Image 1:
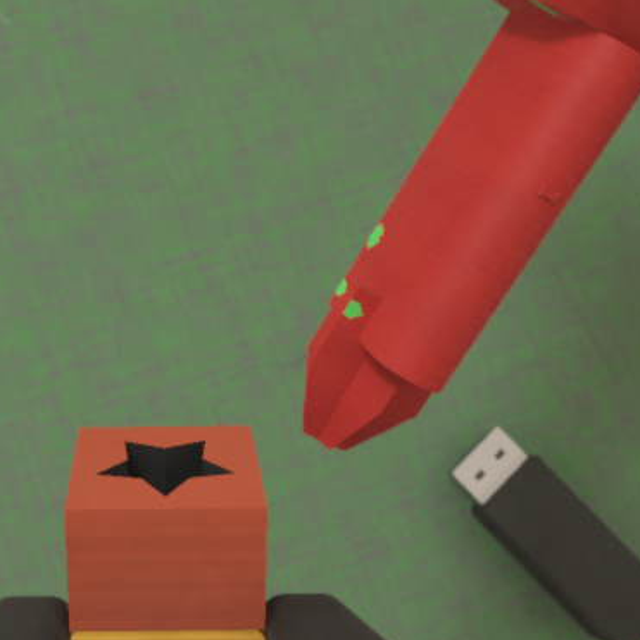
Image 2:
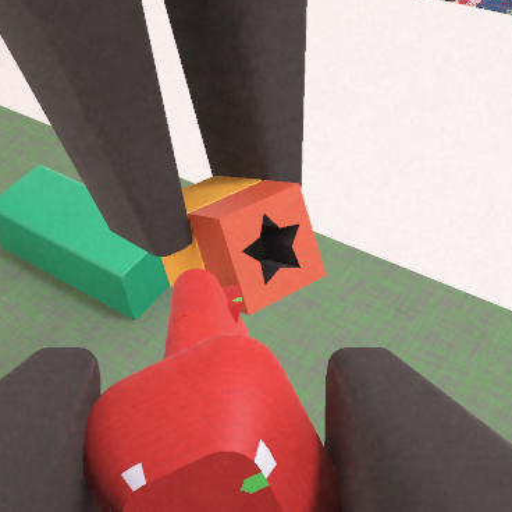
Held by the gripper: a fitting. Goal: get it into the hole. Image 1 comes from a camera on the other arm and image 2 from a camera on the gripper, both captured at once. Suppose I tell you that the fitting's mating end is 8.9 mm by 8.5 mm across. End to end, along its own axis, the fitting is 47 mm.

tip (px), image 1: [321, 437]
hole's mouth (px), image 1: [165, 464]
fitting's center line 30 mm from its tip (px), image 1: [573, 46]
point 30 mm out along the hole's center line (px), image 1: [159, 5]
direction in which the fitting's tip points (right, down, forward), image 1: [-0.48, 0.84, 0.26]
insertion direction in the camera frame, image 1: [0.01, 0.95, 0.30]
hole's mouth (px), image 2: [274, 248]
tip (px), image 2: [212, 297]
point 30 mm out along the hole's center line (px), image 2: [437, 284]
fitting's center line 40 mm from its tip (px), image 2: [213, 479]
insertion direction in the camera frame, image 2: [-0.46, 0.00, 0.89]
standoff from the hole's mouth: 1 mm
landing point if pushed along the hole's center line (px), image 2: [208, 295]
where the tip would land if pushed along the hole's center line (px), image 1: [321, 451]
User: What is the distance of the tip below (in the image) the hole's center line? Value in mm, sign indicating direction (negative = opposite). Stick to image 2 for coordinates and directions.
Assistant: 8
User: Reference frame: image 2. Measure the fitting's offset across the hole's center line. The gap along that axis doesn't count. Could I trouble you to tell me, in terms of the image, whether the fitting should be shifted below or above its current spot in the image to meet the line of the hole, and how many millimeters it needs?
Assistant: Above, 8 mm
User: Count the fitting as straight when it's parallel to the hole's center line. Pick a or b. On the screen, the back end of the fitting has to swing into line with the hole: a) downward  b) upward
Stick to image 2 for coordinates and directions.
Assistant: b
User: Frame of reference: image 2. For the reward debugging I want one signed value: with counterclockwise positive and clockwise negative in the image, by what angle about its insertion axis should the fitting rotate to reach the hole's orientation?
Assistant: -10°
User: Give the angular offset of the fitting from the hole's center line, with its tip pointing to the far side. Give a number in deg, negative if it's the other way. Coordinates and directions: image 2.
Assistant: 24
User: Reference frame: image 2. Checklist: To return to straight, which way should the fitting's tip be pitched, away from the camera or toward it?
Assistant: The tip should be pitched 24° toward the camera.
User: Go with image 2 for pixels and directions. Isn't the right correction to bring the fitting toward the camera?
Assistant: No
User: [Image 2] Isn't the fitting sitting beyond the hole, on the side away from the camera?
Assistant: No
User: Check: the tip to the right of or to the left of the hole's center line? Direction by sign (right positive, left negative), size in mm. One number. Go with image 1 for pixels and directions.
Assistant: 11
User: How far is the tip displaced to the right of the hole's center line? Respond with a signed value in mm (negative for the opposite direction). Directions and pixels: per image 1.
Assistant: 11
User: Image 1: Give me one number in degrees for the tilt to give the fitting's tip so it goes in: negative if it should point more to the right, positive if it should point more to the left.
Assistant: -29°
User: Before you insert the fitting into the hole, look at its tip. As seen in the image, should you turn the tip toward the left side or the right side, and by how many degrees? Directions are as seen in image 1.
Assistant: The right side, 29 degrees
